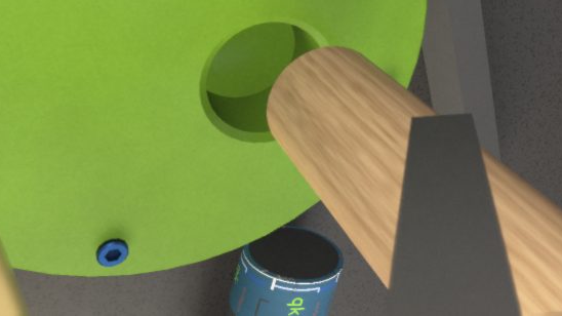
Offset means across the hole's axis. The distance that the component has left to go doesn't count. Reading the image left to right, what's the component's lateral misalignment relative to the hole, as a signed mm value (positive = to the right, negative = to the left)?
+9.2 mm
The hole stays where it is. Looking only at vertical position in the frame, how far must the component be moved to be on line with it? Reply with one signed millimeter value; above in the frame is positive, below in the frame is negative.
+3.2 mm
